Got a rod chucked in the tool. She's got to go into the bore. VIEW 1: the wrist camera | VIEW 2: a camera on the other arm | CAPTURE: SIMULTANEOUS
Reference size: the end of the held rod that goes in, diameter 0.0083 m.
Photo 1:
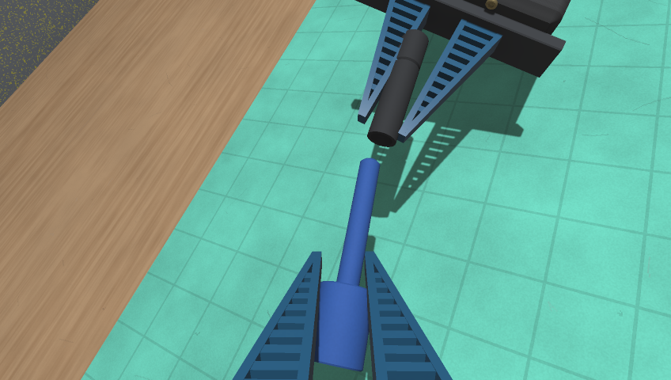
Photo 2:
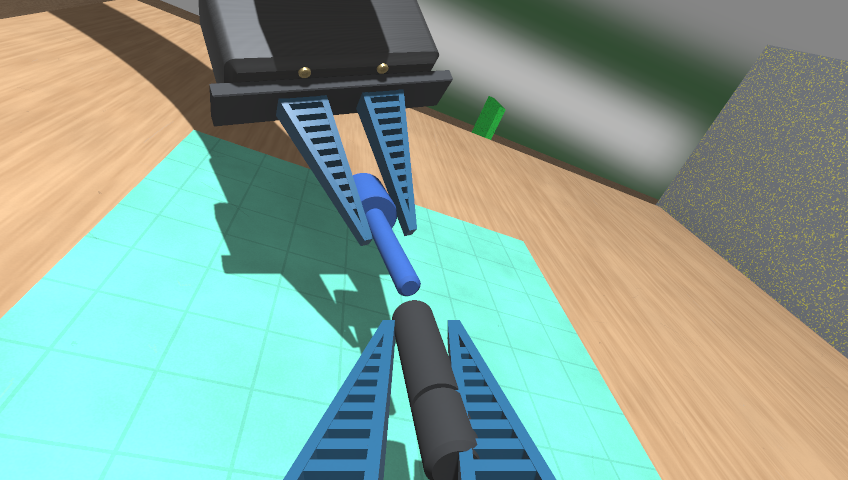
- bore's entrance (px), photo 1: (381, 139)
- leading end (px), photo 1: (370, 161)
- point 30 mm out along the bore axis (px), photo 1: (359, 203)
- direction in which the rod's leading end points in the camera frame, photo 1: [0.20, -0.90, 0.40]
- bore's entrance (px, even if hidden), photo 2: (412, 318)
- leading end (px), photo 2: (409, 288)
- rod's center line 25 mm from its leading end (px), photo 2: (390, 250)
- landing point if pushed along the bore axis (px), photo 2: (416, 308)
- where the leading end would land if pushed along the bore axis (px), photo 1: (379, 135)
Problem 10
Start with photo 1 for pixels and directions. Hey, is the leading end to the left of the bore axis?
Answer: yes
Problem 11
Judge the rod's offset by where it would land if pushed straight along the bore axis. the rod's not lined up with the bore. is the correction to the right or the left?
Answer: to the right
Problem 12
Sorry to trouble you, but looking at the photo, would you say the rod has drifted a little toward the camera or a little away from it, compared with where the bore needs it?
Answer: toward
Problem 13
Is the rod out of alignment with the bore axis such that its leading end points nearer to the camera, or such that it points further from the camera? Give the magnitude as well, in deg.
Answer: 6° further
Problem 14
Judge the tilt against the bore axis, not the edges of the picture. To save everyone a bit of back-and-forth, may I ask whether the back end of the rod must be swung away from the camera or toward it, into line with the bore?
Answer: Away
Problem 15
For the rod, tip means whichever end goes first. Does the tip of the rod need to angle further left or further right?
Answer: Further right
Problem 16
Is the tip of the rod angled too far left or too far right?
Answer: Too far left
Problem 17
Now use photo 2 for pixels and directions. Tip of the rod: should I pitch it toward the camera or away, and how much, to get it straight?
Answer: Toward, 7°
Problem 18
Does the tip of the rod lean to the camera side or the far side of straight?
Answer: It leans to the far side, by 7°.
